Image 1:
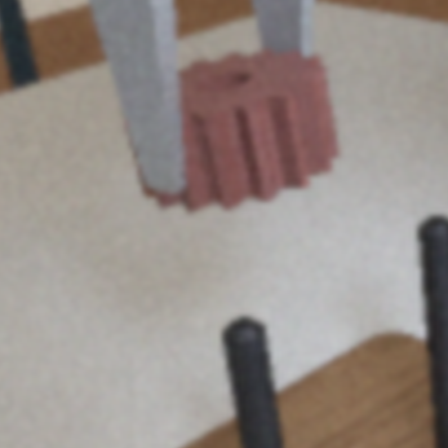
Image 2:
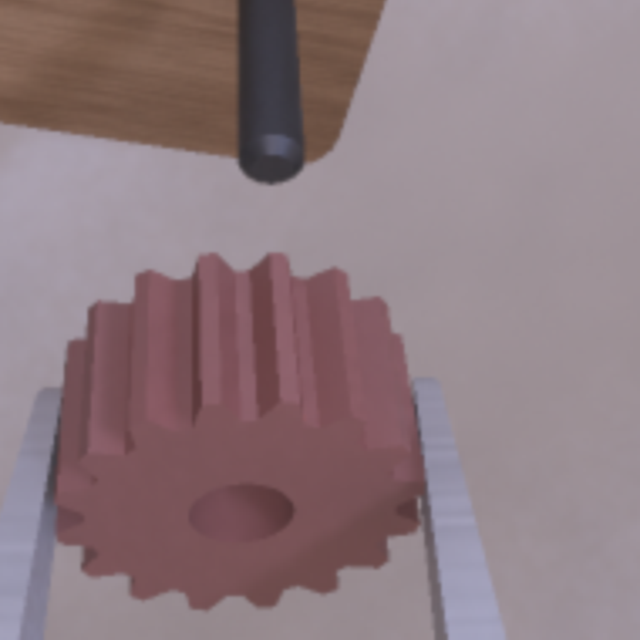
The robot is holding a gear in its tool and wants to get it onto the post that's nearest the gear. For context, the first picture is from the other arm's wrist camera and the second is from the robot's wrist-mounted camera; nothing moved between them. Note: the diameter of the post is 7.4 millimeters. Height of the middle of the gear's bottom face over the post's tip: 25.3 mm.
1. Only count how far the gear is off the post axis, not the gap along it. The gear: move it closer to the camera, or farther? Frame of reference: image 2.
Farther

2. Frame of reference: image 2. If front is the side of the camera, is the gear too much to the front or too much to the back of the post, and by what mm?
Too much to the front, 1.4 mm.

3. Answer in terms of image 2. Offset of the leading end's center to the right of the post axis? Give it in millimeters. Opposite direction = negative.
-4.0

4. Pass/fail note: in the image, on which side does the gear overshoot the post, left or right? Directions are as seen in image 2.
Left

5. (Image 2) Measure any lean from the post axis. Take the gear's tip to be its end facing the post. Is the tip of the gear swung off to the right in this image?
No.
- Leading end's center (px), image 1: (240,169)
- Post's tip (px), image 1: (242,323)
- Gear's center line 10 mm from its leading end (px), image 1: (227,107)
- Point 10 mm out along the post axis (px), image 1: (232,268)
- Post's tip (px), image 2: (272,169)
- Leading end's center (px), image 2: (235,363)
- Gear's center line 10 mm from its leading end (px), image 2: (239,468)
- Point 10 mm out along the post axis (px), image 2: (274,241)
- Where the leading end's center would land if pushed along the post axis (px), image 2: (234,160)
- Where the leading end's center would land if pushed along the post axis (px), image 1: (263,313)
